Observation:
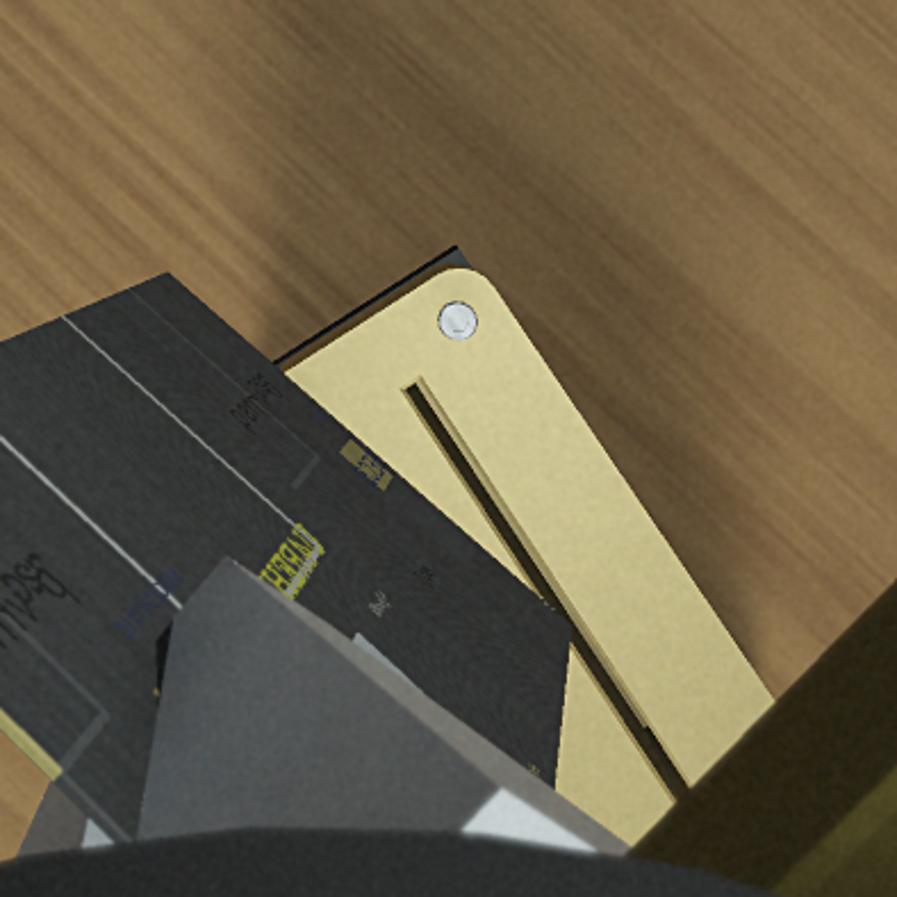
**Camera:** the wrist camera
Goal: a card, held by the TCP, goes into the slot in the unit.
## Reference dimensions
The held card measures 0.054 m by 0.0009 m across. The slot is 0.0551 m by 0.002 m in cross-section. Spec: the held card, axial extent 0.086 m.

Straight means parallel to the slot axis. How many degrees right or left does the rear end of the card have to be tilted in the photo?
8° right.

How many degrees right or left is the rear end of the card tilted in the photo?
8° left.

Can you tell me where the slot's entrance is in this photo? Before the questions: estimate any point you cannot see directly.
[552, 597]

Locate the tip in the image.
[360, 444]

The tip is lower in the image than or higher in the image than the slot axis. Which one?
Higher

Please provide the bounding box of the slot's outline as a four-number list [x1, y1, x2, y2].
[406, 383, 706, 822]

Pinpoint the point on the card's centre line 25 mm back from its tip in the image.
[313, 506]

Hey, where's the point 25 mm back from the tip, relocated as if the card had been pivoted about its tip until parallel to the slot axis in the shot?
[353, 481]

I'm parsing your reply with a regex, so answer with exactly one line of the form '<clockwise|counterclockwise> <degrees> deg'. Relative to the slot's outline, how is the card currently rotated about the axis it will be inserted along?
counterclockwise 17 deg

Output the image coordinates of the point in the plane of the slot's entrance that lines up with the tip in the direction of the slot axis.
[363, 425]

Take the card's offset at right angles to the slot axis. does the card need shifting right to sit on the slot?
yes

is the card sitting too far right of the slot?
no

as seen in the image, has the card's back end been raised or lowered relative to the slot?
it's been lowered.
